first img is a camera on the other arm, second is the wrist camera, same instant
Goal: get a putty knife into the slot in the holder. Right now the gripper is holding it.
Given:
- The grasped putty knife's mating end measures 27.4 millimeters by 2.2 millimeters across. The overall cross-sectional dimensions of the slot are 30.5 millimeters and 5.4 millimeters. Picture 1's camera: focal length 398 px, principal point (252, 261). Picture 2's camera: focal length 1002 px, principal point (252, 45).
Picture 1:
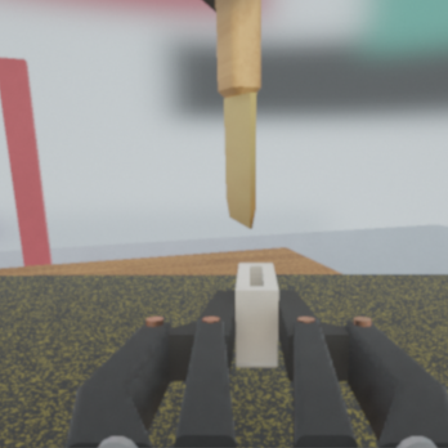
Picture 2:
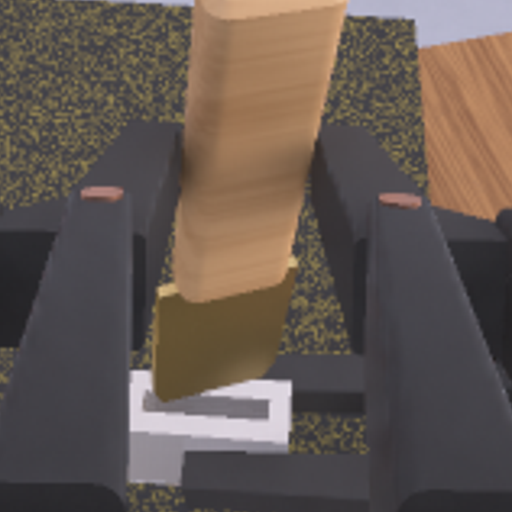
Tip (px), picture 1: (240, 222)
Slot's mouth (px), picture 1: (256, 275)
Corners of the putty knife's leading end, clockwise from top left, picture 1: (229, 217), (231, 217), (252, 228), (249, 229)
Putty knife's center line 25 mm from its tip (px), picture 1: (239, 156)
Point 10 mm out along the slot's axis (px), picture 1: (256, 251)
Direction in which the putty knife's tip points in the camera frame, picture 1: [0.00, 0.95, 0.31]
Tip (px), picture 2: (211, 388)
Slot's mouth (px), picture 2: (205, 405)
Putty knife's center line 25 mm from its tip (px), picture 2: (220, 331)
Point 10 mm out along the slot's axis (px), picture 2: (205, 385)
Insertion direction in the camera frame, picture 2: [-0.02, 0.72, 0.70]
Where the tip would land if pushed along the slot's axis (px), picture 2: (212, 431)
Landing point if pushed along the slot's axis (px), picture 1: (240, 276)
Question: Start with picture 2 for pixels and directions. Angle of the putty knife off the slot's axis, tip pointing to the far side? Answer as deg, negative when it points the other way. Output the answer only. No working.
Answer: +1
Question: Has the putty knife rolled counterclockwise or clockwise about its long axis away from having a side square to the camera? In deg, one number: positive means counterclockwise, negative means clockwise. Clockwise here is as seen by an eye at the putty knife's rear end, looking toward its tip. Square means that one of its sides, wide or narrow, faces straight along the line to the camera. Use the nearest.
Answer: +25
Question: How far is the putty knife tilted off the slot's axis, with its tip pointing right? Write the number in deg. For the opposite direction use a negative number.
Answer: -4
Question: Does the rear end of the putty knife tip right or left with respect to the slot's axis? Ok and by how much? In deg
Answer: 4 deg right
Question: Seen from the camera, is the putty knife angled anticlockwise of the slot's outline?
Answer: Yes
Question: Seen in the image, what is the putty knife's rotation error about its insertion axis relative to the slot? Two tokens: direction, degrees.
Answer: anticlockwise 22
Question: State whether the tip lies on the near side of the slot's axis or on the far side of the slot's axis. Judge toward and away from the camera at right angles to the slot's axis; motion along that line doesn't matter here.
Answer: Near side
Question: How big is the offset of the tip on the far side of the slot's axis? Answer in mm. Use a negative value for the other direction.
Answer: -7
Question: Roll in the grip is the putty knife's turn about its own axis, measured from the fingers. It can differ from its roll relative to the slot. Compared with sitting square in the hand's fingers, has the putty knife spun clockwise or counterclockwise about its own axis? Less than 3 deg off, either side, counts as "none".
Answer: Counterclockwise
